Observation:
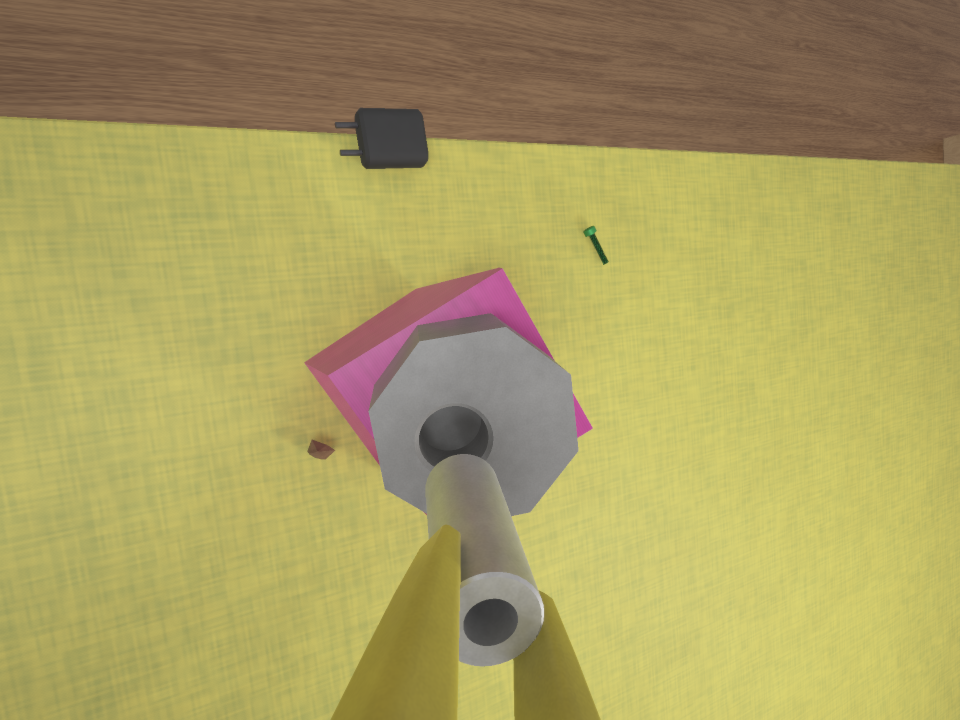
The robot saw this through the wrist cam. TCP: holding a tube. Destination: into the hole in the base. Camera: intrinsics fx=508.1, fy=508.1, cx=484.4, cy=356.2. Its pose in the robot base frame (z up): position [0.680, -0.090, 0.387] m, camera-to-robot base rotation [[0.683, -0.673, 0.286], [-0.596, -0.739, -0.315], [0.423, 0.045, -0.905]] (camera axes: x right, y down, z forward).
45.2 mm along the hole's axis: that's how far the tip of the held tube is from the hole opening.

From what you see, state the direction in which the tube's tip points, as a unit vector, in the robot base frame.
[0.33, -0.04, -0.94]

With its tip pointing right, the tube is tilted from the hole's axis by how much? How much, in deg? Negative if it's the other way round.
0

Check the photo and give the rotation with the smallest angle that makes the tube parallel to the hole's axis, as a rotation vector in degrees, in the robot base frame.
[0, 0, 0]

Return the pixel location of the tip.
(461, 487)

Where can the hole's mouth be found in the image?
(454, 440)

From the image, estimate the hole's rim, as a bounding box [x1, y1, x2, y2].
[419, 407, 488, 473]

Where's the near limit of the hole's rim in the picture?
(447, 408)

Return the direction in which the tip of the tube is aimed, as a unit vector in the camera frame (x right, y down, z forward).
[-0.15, -0.24, 0.96]

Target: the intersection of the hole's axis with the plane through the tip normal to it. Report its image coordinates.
(465, 488)

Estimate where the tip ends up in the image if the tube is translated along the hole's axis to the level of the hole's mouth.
(451, 440)

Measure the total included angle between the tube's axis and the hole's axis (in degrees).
0 deg
